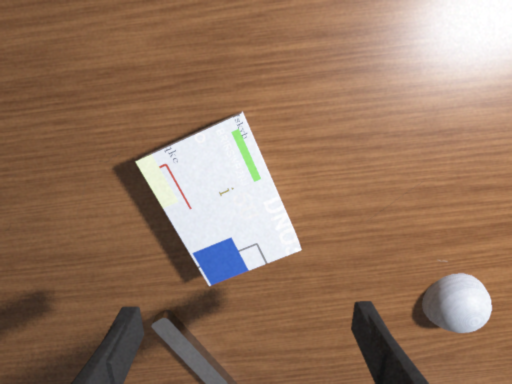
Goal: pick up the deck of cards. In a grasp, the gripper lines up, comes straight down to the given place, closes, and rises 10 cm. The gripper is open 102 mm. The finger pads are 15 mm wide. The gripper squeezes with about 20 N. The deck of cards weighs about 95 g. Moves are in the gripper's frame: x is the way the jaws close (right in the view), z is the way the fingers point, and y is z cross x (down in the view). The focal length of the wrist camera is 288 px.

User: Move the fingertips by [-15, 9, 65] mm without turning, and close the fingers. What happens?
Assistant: It slips out as the fingers close.

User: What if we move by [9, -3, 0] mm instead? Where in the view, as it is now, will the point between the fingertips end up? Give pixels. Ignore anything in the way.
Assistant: [267, 313]

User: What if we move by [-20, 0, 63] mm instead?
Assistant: [219, 251]

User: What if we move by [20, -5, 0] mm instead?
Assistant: [289, 309]

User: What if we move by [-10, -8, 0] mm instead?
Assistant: [228, 305]

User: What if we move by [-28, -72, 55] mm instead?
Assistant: [197, 150]

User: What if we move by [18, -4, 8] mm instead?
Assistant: [283, 299]

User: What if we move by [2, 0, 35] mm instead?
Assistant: [250, 274]
